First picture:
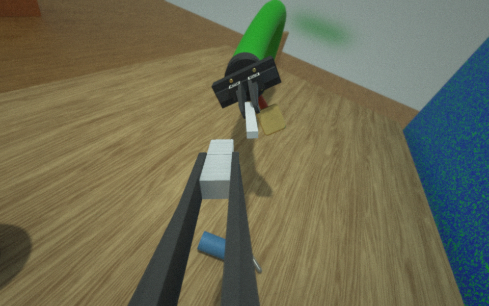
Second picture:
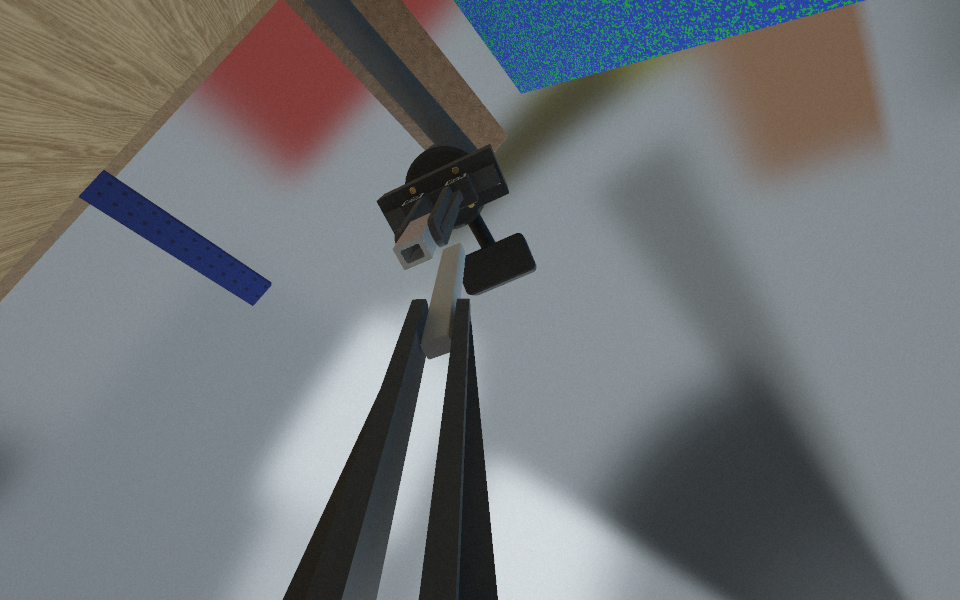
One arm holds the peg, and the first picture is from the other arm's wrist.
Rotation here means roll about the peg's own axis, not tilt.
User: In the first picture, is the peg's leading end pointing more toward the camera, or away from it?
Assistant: toward
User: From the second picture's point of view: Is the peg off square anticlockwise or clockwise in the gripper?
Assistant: anticlockwise
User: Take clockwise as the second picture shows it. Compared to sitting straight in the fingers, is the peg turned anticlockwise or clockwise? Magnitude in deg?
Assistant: anticlockwise, 22°
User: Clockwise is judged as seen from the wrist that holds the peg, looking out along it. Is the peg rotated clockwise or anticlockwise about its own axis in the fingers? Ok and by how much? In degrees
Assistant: anticlockwise, 22°
